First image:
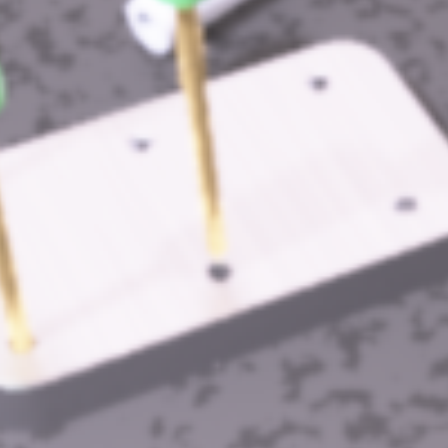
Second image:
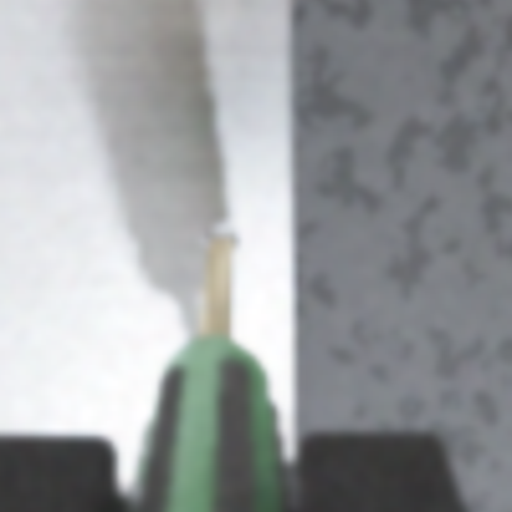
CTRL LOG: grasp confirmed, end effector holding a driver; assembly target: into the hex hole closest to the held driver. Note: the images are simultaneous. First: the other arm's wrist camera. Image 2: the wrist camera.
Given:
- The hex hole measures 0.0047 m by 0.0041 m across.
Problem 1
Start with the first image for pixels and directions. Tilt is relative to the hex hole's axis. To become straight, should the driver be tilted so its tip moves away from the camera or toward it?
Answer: It should be tilted so its tip moves toward the camera.
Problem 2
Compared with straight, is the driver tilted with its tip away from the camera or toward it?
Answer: It's tilted with its tip away from the camera.
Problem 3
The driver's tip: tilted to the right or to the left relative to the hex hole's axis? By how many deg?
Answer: 0.9 degrees right
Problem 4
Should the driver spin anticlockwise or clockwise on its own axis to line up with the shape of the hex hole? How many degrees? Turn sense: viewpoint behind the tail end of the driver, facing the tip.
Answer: Can't tell exactly from this view: probably between 32.0 degrees clockwise and 11.0 degrees anticlockwise. I'd look again from closer, or from another side.
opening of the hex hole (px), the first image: (219, 271)
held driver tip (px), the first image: (217, 250)
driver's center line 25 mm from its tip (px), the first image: (203, 143)
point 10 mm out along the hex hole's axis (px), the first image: (215, 229)
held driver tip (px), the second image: (221, 249)
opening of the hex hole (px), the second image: (223, 241)
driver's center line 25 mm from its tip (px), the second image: (219, 298)
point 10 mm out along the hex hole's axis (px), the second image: (220, 256)
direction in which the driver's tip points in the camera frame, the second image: [-0.04, -0.41, 0.91]
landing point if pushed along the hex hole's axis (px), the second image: (223, 241)
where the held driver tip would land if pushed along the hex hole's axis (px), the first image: (219, 271)
